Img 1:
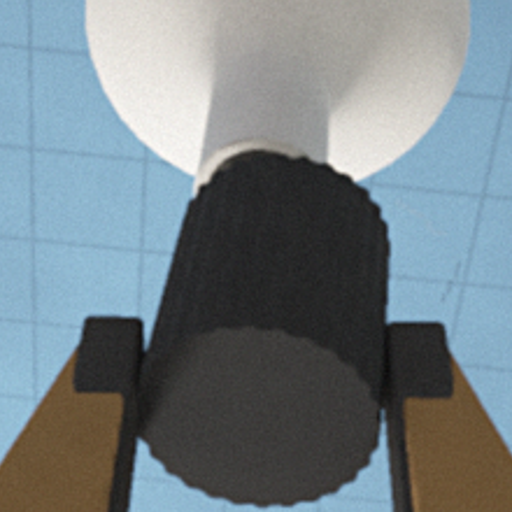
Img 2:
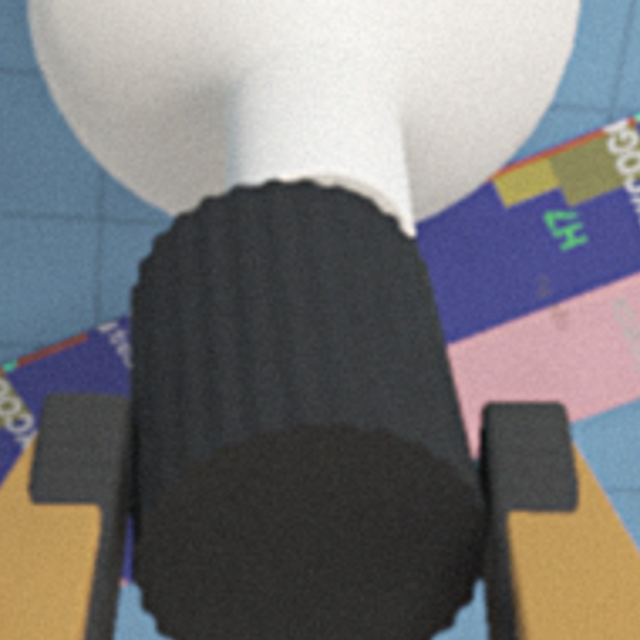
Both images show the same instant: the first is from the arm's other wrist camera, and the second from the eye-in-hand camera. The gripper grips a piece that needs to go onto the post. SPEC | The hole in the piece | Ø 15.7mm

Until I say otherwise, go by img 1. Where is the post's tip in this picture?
(260, 195)
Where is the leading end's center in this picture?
(285, 241)
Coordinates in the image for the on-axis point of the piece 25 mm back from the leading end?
(257, 417)
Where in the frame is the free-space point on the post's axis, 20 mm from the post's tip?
(248, 317)
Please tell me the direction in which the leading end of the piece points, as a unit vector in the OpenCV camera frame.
[0.09, -0.56, 0.82]
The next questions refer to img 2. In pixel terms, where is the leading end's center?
(281, 304)
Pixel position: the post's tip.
(319, 250)
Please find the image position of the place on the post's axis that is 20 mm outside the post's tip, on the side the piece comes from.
(330, 427)
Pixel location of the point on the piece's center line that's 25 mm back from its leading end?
(312, 554)
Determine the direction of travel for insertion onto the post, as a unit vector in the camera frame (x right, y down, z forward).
[-0.05, -0.55, 0.83]
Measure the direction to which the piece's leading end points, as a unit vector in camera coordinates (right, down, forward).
[-0.11, -0.55, 0.83]
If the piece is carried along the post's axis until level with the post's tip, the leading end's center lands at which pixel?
(279, 244)
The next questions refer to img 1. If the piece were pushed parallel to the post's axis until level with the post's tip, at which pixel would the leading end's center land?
(288, 200)
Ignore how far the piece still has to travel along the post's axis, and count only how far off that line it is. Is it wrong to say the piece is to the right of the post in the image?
No
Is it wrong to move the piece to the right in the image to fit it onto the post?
Yes
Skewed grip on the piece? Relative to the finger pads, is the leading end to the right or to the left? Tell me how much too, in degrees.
Right, 5°
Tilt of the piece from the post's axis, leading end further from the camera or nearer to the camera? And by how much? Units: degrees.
Nearer, 1°
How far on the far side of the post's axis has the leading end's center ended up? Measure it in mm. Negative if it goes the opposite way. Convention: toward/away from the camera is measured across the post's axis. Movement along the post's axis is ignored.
0
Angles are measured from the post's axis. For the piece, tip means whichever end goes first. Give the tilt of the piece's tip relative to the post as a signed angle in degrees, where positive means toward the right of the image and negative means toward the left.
+3°
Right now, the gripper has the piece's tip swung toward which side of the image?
Right
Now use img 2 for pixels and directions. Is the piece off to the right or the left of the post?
It's off to the left.
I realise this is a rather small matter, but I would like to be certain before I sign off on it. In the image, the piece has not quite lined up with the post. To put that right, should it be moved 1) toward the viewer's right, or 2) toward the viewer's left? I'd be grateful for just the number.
1
